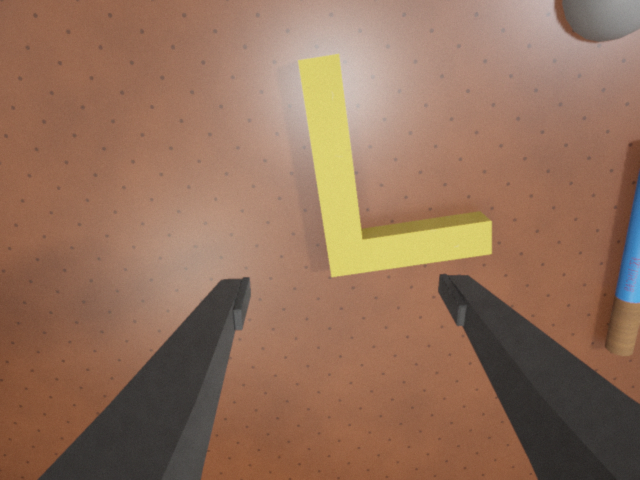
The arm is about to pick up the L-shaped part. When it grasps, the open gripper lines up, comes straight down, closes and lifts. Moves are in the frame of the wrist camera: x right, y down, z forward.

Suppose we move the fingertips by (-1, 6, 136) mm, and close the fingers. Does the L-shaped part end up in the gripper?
No
